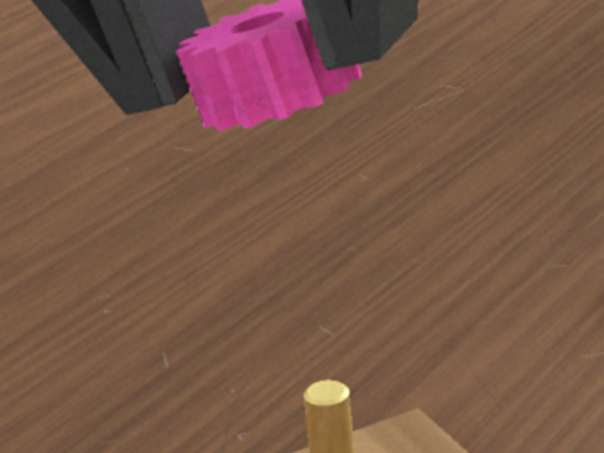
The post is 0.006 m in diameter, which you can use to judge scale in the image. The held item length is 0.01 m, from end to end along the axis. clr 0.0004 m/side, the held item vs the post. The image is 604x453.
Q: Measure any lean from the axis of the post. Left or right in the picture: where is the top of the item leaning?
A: Left
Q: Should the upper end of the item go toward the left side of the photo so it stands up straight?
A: No
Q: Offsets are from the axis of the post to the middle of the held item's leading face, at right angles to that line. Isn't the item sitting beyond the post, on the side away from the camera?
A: No
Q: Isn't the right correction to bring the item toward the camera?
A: No
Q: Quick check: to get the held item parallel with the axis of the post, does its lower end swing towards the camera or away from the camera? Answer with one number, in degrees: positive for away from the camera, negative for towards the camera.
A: 9
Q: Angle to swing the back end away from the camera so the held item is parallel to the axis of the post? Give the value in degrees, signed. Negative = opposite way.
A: -9
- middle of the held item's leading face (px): (282, 97)
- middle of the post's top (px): (326, 390)
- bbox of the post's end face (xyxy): [307, 380, 344, 400]
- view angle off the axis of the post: 58°
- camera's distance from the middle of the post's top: 26.4 cm
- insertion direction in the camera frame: [0.02, 0.86, 0.52]
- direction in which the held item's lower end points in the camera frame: [0.27, 0.88, 0.39]
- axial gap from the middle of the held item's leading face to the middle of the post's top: 44.3 mm
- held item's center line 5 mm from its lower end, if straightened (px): (278, 58)
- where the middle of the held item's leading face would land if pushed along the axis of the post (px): (314, 405)
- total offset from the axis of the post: 3.8 mm
